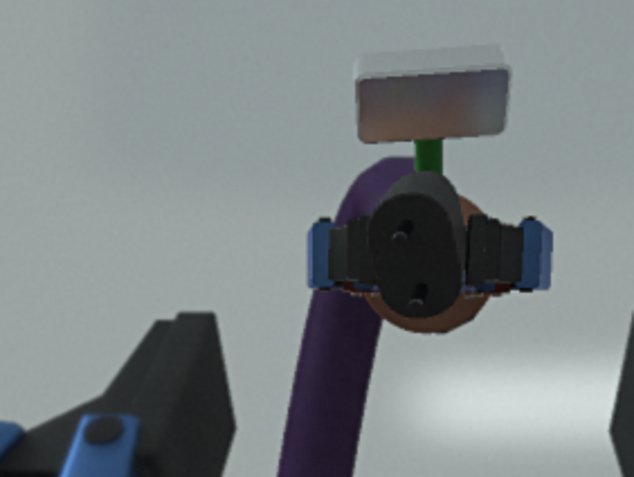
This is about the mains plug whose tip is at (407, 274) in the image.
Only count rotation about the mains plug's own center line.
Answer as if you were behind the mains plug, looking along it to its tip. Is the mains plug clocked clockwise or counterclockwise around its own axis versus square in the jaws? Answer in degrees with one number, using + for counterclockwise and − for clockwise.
-14
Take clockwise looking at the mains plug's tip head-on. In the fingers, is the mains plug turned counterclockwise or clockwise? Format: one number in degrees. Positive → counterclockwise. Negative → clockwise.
+14
